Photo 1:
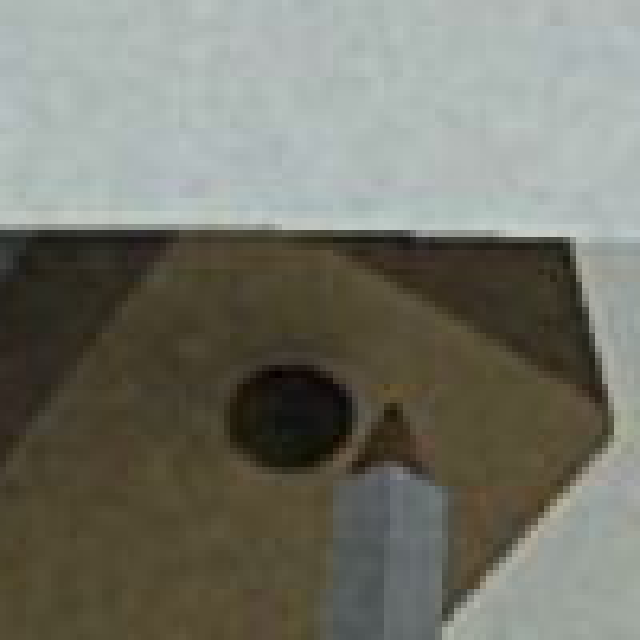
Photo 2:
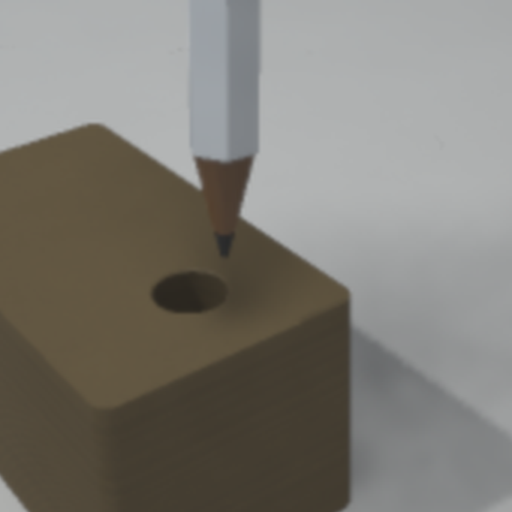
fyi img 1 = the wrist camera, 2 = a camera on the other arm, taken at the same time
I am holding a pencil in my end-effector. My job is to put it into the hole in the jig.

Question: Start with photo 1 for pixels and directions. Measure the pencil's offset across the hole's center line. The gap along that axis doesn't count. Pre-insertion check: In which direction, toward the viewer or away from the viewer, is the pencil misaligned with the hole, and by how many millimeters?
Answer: Toward the viewer, 7.0 mm

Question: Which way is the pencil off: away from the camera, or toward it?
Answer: toward

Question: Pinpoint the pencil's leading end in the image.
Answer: x=392, y=407

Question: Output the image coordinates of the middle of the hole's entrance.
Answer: x=289, y=419

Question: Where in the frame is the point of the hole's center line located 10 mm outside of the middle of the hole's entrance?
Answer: x=295, y=492

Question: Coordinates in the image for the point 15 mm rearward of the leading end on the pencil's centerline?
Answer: x=385, y=525

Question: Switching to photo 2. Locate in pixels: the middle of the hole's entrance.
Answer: x=190, y=290

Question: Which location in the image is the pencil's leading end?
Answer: x=224, y=256

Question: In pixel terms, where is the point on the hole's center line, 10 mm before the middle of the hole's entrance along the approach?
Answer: x=185, y=222

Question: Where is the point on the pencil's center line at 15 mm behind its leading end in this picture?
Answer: x=223, y=135

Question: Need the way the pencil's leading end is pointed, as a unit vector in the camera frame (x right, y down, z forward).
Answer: [0.02, 0.94, 0.34]

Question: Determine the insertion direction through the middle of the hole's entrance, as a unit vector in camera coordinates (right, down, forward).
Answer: [0.05, 0.90, 0.43]

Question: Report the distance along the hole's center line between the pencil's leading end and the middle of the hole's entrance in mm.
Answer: 10.5 mm

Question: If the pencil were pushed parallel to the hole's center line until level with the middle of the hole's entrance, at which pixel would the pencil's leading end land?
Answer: x=228, y=331

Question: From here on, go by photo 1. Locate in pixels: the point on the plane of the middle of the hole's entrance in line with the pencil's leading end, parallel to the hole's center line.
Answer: x=382, y=332

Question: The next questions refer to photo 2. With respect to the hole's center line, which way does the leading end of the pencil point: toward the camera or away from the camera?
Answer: Toward

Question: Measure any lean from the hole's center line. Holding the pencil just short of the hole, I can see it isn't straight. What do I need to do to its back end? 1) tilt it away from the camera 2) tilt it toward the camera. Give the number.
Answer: 2

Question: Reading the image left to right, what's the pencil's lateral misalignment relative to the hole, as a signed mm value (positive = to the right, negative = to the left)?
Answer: +4.4 mm

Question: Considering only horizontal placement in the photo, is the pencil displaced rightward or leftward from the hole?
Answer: It's displaced rightward.
